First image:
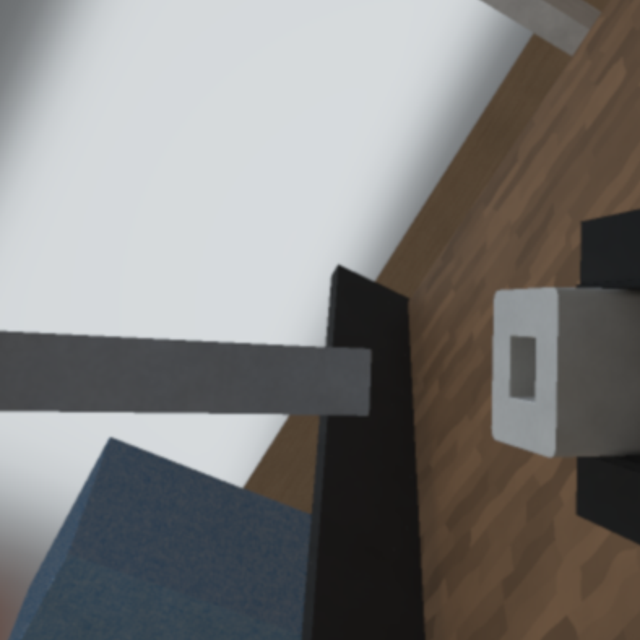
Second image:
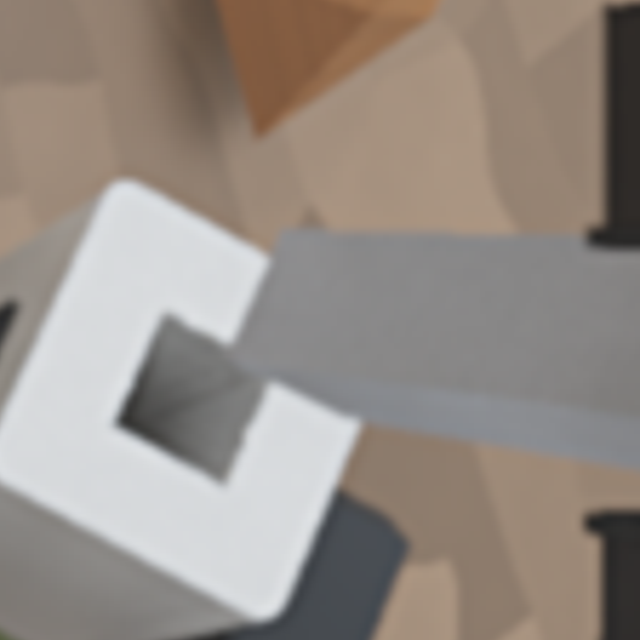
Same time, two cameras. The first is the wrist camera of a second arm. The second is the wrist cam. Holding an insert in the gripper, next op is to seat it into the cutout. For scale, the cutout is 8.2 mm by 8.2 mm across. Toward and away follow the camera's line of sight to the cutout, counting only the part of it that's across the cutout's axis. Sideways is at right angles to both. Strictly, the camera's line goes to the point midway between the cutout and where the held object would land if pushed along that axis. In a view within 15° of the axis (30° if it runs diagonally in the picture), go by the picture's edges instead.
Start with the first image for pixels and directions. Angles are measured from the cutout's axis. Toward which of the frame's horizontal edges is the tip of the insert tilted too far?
Toward the bottom edge
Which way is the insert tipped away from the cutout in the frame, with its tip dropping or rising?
dropping
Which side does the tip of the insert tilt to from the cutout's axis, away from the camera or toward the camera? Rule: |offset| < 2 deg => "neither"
Away
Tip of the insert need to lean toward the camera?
Yes
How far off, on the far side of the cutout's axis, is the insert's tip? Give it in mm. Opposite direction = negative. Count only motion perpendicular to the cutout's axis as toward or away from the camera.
-0.1
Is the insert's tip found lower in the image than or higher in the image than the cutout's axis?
Lower
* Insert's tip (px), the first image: [356, 381]
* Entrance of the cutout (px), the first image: [522, 368]
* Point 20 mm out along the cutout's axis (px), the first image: [373, 368]
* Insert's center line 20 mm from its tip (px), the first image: [195, 377]
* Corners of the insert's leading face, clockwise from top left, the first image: [343, 350], [371, 349], [369, 415], [341, 412]
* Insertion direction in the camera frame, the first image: [0.95, 0.02, 0.32]
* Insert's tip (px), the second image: [312, 324]
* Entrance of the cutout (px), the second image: [194, 398]
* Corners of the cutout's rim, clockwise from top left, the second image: [163, 309], [275, 371], [225, 487], [110, 425]
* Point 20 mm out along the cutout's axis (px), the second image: [322, 342]
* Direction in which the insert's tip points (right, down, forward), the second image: [-0.26, 0.02, 0.97]
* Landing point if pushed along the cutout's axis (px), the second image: [170, 387]
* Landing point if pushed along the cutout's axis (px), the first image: [522, 381]
